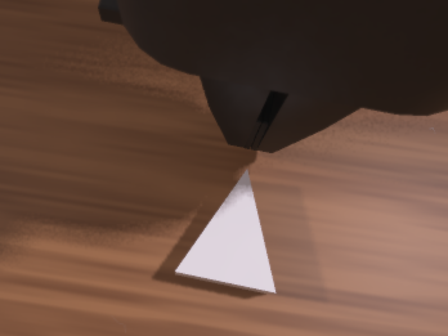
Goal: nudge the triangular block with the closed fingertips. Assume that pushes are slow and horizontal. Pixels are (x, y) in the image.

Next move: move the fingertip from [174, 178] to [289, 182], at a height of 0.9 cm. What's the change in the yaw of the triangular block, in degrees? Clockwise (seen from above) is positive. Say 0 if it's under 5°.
43

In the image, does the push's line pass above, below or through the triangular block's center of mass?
Above it

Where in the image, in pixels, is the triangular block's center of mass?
[230, 246]

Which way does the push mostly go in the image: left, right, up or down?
right
